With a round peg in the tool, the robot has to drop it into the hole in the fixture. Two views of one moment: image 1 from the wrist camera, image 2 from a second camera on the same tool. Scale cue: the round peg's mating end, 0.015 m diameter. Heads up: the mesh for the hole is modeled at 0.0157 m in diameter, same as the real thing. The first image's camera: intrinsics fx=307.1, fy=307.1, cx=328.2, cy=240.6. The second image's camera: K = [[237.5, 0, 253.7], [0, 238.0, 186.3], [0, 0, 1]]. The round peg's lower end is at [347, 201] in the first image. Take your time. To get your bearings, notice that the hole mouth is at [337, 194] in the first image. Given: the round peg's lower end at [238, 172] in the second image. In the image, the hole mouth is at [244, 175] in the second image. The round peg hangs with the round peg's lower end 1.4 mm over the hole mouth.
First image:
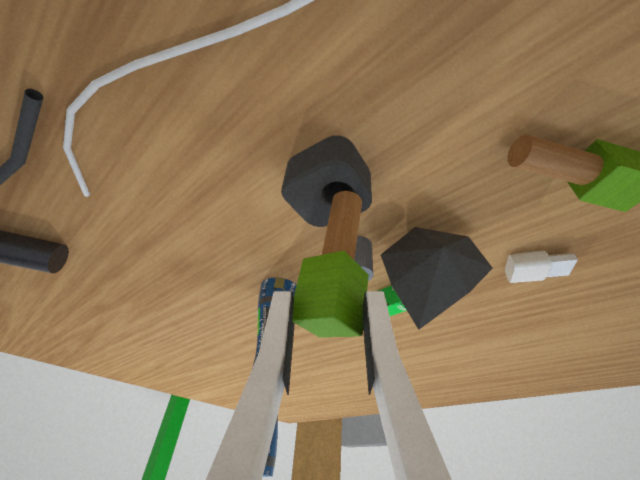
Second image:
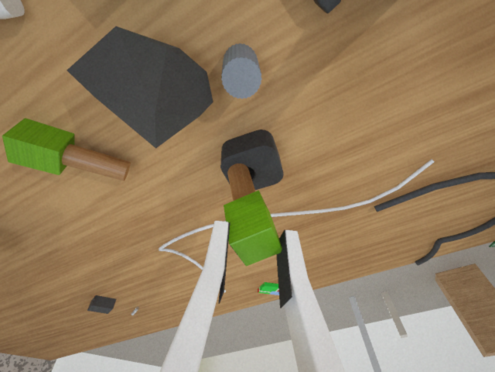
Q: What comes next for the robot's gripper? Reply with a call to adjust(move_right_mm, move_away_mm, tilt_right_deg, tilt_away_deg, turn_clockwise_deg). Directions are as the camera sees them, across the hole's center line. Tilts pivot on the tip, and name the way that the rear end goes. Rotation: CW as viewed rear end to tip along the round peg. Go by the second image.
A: adjust(4.2, 4.0, -8, 5, 0)
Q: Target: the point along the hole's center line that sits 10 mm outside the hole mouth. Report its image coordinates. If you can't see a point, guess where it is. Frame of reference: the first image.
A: [337, 208]
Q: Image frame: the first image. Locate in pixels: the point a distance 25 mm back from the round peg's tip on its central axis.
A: [340, 241]
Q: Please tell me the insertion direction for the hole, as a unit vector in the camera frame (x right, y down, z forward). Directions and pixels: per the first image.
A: [0.05, -0.77, 0.64]
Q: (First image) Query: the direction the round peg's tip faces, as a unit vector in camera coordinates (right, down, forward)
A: [0.16, -0.83, 0.54]
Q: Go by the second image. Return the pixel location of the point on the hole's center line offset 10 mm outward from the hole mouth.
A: [244, 184]
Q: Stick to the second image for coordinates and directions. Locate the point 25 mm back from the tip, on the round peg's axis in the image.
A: [244, 195]
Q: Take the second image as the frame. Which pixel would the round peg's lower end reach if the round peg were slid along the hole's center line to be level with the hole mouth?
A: [238, 171]
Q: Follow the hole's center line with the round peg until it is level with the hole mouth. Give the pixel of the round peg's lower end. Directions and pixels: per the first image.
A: [347, 199]
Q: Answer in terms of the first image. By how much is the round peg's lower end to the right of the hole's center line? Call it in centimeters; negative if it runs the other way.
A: 0.50
